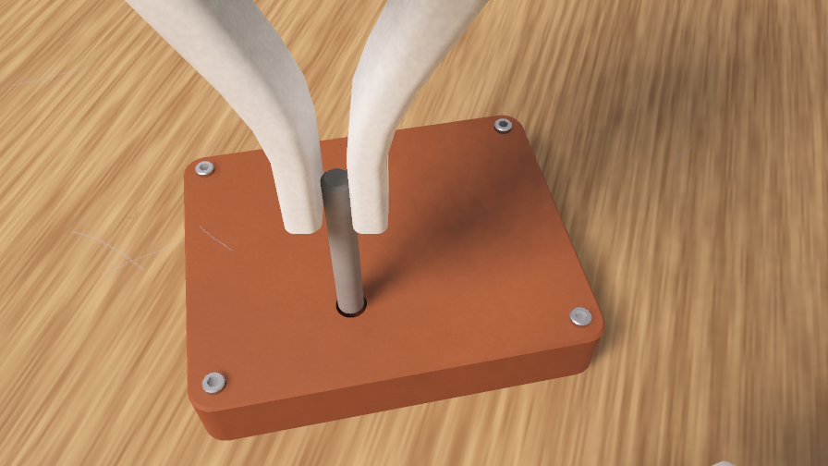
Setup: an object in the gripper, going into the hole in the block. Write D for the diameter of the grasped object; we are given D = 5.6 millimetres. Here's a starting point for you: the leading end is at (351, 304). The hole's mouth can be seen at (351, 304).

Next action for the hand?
It's lined up and straight, so slide it straight in.
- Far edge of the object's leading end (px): (350, 296)
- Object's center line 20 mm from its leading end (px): (344, 249)
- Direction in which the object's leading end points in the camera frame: [0.00, 0.61, 0.79]
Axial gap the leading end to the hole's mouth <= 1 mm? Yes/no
Yes
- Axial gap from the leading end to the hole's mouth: 0 mm
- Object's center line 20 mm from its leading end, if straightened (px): (344, 249)
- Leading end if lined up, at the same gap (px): (351, 303)
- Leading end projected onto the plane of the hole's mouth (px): (351, 304)
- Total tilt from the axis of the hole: 0 degrees
